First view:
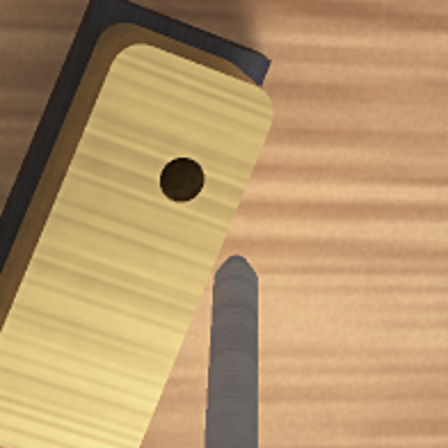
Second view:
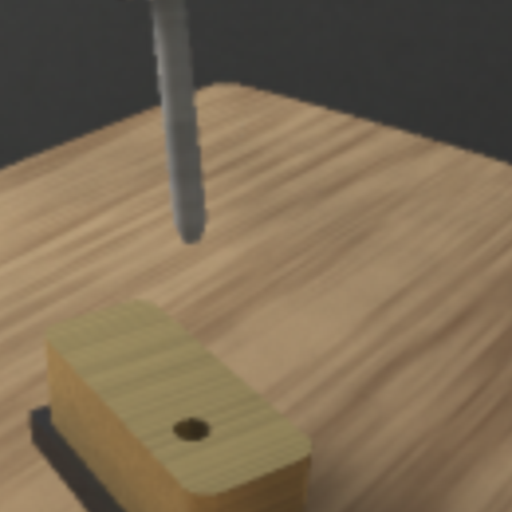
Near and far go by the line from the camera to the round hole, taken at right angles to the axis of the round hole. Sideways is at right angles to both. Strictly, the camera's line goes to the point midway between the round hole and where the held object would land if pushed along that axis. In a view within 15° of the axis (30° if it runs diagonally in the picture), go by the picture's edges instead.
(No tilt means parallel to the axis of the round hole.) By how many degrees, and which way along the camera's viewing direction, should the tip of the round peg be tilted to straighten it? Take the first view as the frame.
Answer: 8° away from the camera
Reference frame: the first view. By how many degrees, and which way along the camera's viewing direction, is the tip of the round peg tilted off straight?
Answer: 8° toward the camera
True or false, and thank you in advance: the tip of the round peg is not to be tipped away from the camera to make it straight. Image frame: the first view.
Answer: False
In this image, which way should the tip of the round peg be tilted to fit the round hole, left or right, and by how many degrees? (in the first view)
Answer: Left, 18 degrees
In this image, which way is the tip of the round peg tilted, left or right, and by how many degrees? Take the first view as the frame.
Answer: Right, 18 degrees
